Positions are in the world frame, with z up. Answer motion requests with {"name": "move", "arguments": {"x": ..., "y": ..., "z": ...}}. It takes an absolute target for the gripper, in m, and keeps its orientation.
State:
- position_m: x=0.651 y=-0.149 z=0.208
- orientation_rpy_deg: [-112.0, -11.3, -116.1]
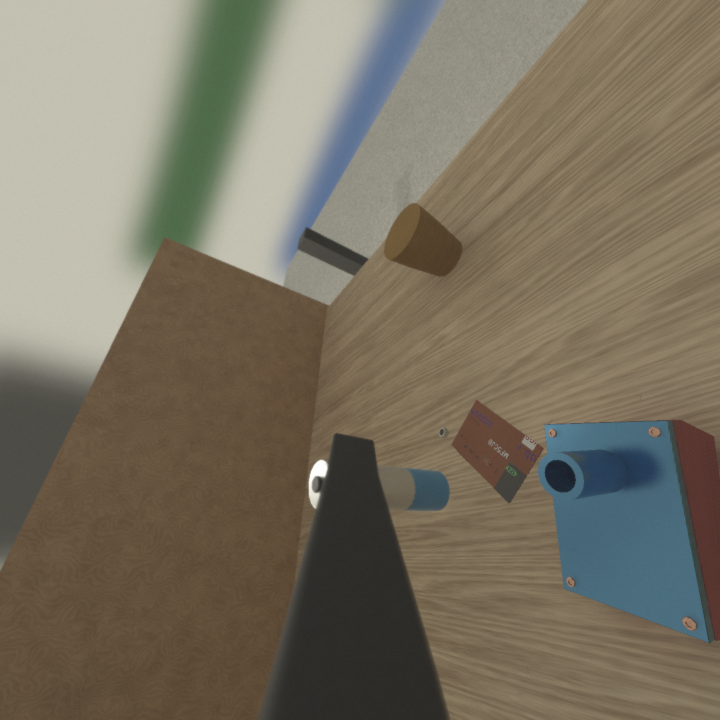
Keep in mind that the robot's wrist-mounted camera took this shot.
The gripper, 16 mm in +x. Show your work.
Now at x=0.651 y=-0.149 z=0.208
Move by x=0.016 y=0.000 z=0.000
x: 0.651 + 0.016 = 0.667
y: -0.149 + 0.000 = -0.149
z: 0.208 + 0.000 = 0.208
=> {"name": "move", "arguments": {"x": 0.667, "y": -0.149, "z": 0.208}}
